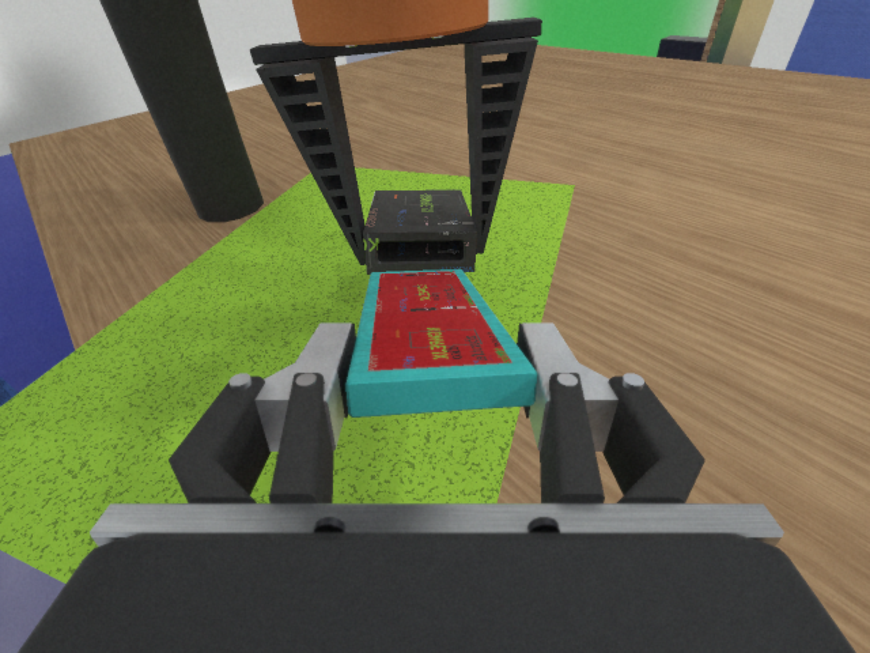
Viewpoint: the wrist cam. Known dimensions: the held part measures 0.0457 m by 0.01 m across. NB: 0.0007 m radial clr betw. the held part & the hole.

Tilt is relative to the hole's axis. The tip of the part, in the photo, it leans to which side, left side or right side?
left

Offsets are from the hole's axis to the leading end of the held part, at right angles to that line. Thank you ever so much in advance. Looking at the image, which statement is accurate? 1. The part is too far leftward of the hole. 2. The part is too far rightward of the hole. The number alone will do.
1

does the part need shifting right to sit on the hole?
yes

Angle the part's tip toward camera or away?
toward

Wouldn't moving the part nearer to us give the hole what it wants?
Yes

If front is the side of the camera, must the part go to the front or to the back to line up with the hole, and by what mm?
To the front, 4.6 mm.

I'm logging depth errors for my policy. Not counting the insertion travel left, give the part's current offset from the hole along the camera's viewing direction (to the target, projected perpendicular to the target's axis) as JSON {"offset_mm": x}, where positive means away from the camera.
{"offset_mm": 4.6}
